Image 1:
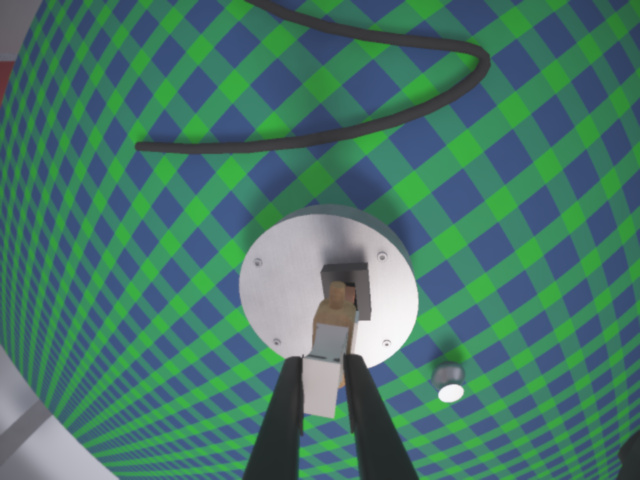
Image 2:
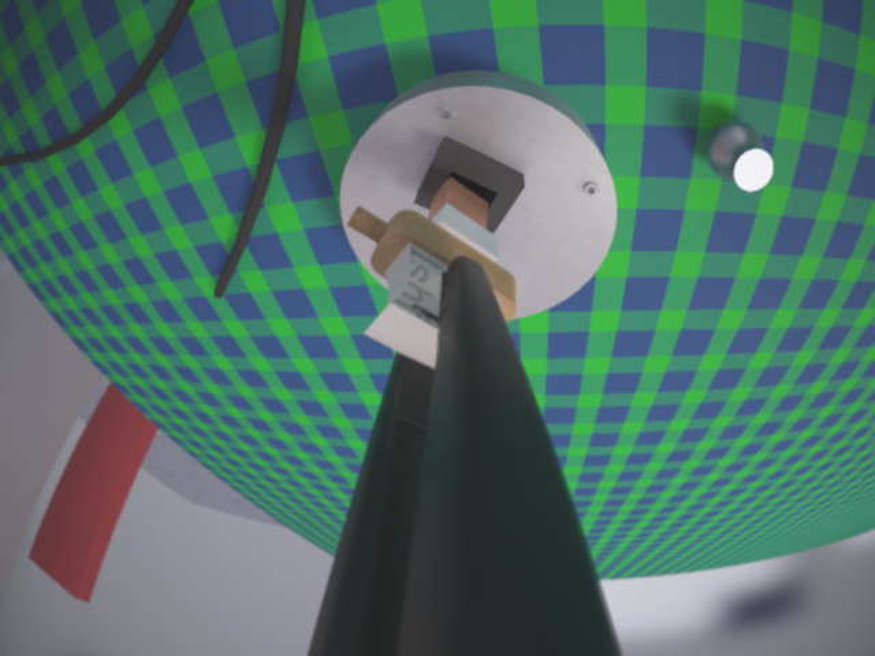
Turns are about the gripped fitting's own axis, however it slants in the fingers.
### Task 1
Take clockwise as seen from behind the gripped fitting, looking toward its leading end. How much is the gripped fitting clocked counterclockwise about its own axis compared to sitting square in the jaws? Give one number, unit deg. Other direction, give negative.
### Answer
-5
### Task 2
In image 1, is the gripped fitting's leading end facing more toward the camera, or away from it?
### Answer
away
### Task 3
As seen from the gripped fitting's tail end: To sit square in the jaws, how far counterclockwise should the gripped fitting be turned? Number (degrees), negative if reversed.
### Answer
5
